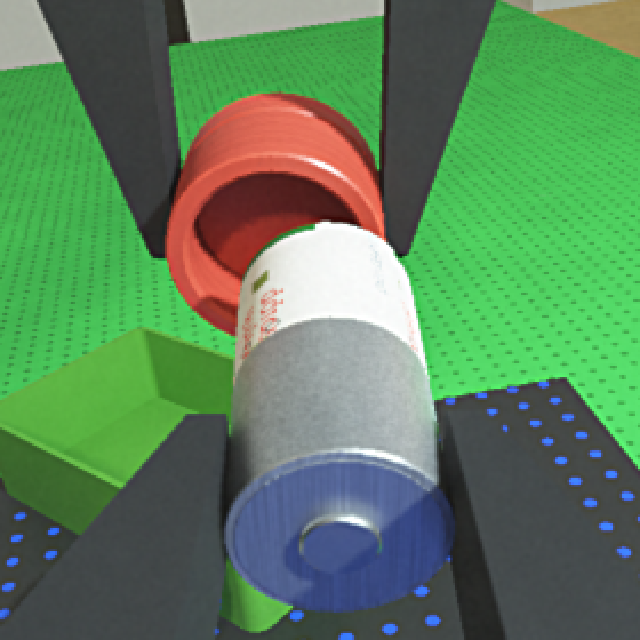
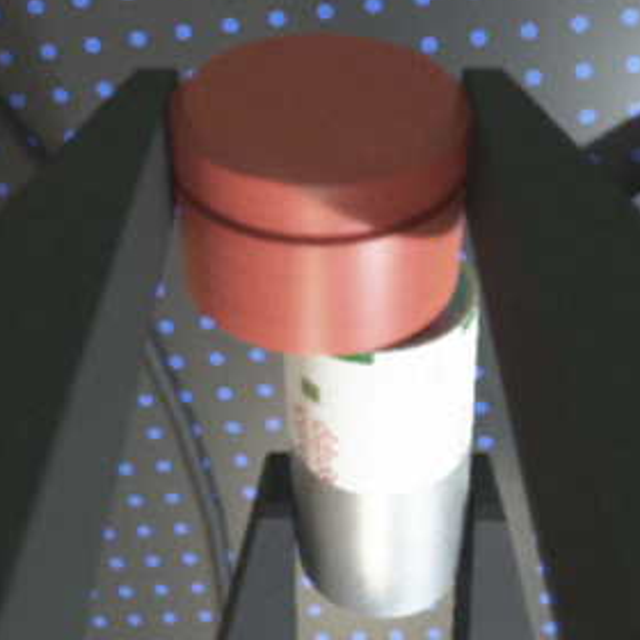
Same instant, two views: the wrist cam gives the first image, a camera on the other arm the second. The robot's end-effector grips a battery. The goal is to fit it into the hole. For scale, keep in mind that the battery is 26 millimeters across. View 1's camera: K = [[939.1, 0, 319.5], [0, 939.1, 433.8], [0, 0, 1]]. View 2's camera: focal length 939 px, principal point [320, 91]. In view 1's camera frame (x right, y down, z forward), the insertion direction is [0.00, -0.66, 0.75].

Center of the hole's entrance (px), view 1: [275, 257]
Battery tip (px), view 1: [325, 299]
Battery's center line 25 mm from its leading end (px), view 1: [331, 401]
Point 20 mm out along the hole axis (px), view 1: [269, 332]
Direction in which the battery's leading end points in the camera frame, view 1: [-0.03, -0.64, 0.76]
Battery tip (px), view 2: [378, 282]
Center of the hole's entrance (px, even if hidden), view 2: [320, 259]
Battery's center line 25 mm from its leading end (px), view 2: [379, 422]
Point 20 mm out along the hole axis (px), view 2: [320, 378]
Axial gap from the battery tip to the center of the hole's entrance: 6.5 mm
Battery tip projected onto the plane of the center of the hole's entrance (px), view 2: [379, 242]
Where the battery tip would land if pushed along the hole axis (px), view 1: [325, 276]
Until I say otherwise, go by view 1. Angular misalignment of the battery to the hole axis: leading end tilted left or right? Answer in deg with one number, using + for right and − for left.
-1.9
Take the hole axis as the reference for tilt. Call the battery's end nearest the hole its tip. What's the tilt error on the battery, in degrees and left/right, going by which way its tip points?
1.9° left
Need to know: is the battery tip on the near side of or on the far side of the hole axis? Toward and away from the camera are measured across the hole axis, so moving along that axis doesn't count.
Far side
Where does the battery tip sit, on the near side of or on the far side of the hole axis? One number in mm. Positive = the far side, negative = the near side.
3.0
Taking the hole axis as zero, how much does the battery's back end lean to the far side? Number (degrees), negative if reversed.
-1.3
